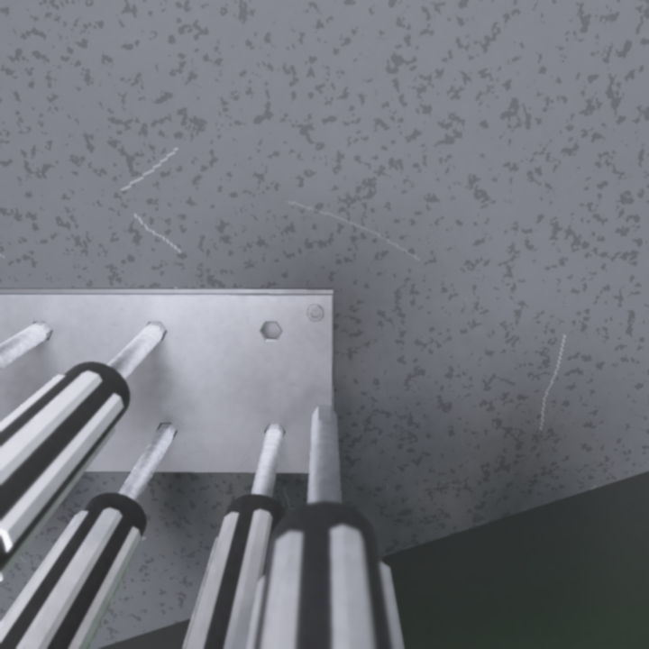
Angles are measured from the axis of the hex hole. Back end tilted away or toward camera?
toward

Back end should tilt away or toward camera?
away

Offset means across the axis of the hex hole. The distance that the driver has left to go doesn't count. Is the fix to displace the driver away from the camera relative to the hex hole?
No

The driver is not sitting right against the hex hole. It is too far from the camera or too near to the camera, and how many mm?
Too far from the camera, by 2 mm.

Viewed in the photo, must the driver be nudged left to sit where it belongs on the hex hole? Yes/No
Yes
